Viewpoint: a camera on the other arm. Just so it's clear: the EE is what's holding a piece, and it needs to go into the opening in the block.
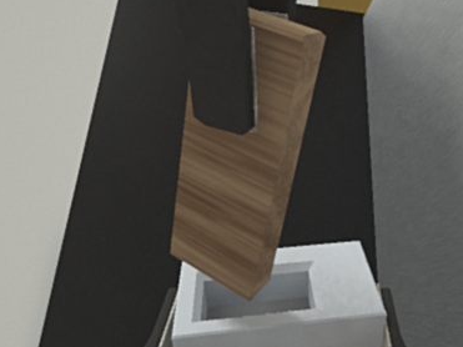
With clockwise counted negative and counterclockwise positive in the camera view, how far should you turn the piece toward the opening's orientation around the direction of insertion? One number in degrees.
+37°
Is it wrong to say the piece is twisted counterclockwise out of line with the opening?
Yes
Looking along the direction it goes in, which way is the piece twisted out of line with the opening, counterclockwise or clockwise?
It's twisted 37° clockwise out of line.
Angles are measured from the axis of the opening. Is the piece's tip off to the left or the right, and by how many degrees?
The left, 12°
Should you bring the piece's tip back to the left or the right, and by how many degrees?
The right, 12°
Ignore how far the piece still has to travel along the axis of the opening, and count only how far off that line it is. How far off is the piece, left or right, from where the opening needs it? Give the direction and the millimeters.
9.9 mm left
